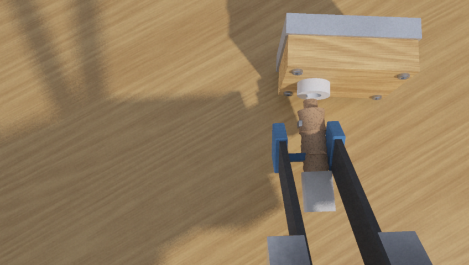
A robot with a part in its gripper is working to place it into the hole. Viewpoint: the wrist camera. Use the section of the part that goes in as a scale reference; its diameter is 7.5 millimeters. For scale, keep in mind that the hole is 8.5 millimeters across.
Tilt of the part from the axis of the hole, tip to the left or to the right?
left
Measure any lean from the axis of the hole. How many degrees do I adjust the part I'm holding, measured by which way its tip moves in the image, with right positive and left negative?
5°
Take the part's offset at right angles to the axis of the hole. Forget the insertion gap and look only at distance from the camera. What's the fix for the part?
Move it away from the camera.
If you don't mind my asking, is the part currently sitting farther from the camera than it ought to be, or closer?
closer
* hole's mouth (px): (313, 95)
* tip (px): (310, 100)
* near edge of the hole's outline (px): (313, 93)
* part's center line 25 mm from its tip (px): (314, 146)
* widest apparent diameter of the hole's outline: 16 px
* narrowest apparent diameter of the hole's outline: 4 px
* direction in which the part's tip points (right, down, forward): [-0.04, -0.97, 0.23]
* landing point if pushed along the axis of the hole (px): (310, 93)
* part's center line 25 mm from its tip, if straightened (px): (309, 146)
